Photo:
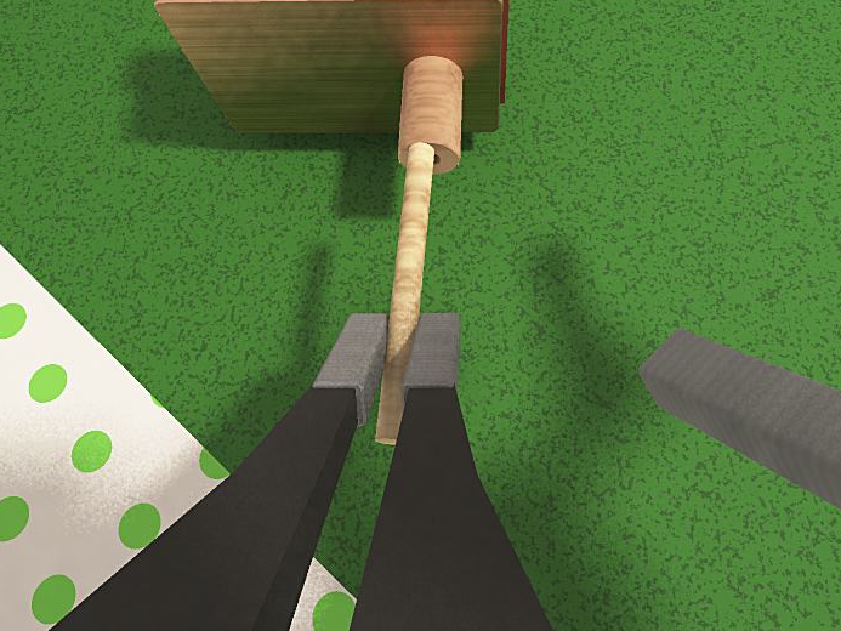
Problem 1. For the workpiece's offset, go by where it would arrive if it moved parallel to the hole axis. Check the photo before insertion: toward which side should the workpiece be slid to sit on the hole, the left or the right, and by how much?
The right, 1.9 mm
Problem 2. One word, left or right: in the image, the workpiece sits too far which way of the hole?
left
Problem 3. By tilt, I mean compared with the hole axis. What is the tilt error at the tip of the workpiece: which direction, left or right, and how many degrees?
Right, 2°
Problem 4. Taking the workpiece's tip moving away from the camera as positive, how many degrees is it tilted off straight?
4°
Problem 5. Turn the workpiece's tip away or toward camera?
toward
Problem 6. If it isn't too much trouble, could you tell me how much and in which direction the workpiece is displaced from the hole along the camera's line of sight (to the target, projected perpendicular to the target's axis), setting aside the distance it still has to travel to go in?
19.9 mm toward the camera
